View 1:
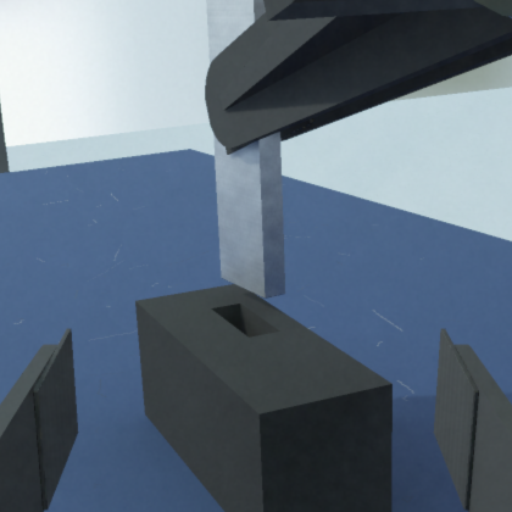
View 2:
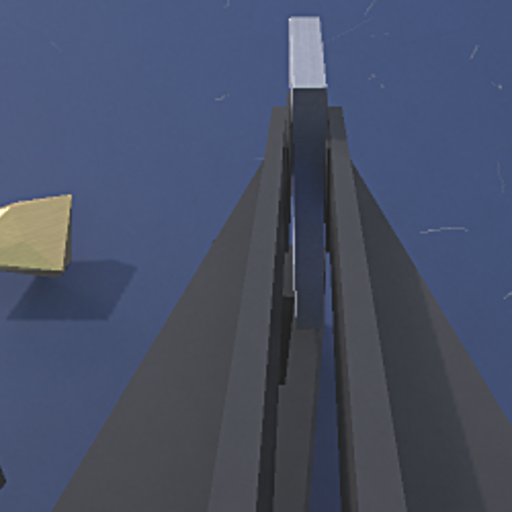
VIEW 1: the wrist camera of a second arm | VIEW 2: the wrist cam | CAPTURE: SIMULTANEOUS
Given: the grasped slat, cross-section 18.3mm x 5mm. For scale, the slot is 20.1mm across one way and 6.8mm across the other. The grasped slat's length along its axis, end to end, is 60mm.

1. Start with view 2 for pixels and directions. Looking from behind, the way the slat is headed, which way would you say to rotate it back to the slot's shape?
Clockwise.
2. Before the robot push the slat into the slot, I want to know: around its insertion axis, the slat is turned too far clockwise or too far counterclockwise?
Too far counterclockwise
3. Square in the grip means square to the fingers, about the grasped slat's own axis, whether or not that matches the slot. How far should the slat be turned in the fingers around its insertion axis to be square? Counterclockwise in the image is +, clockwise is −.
-2.5°
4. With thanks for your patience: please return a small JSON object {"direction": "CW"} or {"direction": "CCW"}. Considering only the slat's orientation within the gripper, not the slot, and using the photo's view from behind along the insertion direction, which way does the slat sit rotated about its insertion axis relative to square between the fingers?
{"direction": "CCW"}
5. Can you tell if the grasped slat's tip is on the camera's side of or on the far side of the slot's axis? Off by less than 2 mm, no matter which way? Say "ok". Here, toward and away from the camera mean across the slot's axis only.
Far side
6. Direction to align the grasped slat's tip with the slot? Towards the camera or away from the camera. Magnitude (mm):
8.1 mm towards
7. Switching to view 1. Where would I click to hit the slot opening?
(244, 319)
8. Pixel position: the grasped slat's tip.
(252, 286)
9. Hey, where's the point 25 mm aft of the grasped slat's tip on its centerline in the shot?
(247, 170)
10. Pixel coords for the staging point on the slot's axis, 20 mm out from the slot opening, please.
(239, 224)
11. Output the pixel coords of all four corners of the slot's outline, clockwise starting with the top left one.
(210, 308), (240, 303), (280, 331), (248, 337)
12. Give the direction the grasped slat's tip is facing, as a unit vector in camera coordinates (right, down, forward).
[0.04, 0.94, 0.33]
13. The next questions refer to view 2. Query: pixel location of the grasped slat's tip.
(306, 291)
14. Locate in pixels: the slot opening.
(273, 337)
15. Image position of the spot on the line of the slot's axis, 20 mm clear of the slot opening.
(270, 272)
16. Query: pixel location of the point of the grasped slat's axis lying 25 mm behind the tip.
(306, 205)
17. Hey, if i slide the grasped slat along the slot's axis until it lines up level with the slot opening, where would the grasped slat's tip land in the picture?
(306, 302)
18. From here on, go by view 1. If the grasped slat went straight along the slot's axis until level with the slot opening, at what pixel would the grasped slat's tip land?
(253, 302)
